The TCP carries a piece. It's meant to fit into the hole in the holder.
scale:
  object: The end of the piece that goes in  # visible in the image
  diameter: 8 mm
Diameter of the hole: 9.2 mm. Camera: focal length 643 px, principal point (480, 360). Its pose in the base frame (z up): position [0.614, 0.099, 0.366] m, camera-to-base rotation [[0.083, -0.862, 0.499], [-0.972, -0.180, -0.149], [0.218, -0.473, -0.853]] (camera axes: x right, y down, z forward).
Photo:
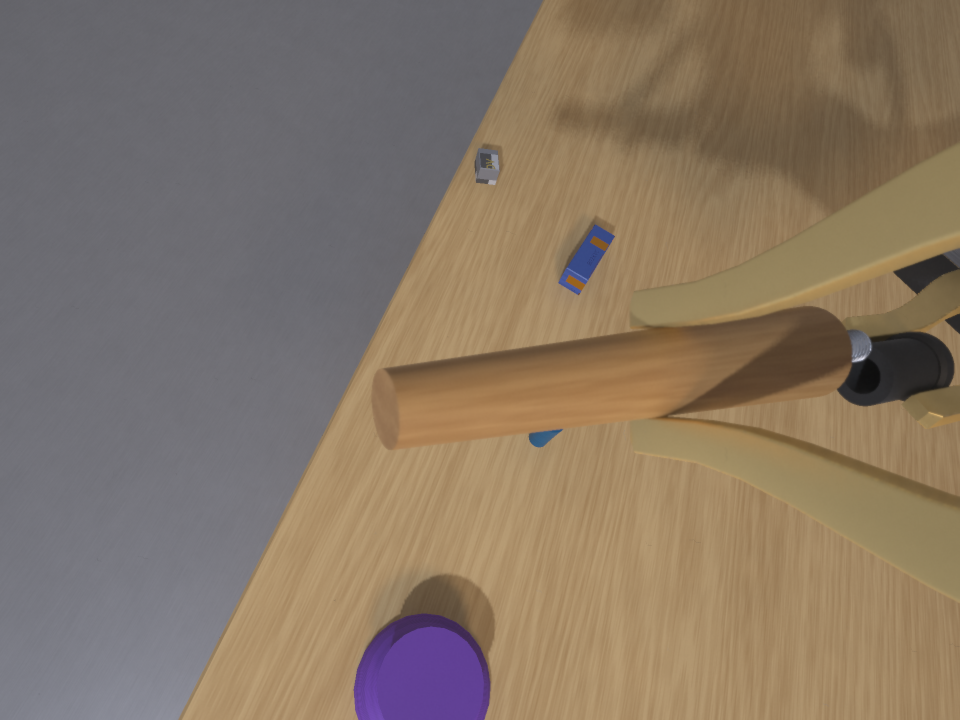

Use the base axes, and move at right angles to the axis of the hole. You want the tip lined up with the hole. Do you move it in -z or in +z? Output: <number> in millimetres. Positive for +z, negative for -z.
-3.6
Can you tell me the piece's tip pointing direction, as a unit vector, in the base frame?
[0.38, -0.91, -0.16]
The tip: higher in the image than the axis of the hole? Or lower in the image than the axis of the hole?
Higher
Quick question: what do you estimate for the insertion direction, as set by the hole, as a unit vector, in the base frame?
[0.38, -0.91, -0.16]
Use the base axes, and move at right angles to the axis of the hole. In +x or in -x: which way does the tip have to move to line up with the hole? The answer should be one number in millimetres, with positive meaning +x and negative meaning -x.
-6.2
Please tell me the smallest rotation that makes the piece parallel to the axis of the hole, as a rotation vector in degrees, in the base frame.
[0, 0, 0]
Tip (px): (855, 345)
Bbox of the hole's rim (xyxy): [843, 356, 880, 394]
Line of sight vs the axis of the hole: 32 degrees
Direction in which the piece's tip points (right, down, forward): [0.88, -0.09, 0.46]
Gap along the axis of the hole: 1.4 mm
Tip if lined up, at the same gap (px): (858, 376)
